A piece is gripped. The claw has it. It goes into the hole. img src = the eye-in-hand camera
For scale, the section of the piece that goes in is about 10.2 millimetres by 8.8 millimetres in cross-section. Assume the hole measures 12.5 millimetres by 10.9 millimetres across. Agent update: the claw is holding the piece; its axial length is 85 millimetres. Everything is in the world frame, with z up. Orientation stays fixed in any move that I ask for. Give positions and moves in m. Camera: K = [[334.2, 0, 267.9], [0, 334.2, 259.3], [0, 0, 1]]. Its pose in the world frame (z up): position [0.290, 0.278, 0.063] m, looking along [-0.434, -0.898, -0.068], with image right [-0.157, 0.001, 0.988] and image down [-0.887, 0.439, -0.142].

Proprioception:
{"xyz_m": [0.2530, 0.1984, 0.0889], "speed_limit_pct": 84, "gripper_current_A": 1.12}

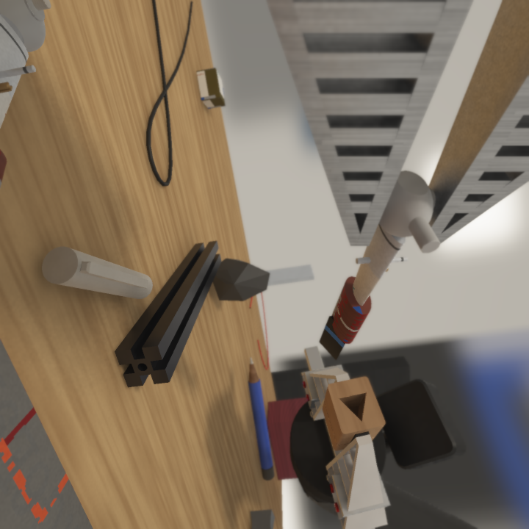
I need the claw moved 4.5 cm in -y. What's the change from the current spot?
[0.0000, -0.0450, 0.0000]
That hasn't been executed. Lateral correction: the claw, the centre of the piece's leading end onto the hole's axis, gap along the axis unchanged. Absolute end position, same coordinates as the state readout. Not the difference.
[0.2459, 0.2125, 0.0986]
